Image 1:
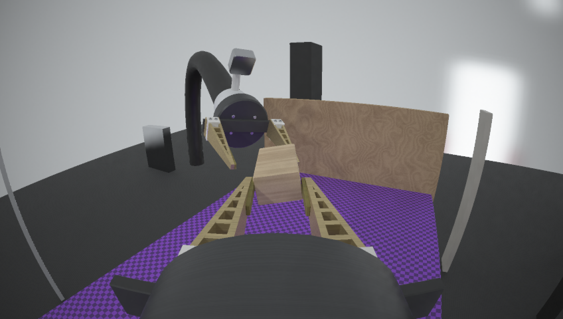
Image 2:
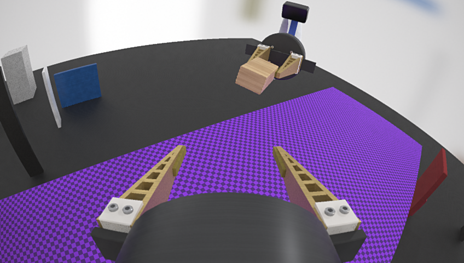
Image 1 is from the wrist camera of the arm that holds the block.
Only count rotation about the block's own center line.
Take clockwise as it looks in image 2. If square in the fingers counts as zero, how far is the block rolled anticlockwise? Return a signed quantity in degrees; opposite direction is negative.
-9
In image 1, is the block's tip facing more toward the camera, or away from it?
Away
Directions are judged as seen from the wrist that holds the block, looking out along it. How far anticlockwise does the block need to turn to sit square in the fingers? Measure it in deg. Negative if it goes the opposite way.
-9
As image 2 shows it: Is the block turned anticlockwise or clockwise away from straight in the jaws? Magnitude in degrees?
9° clockwise
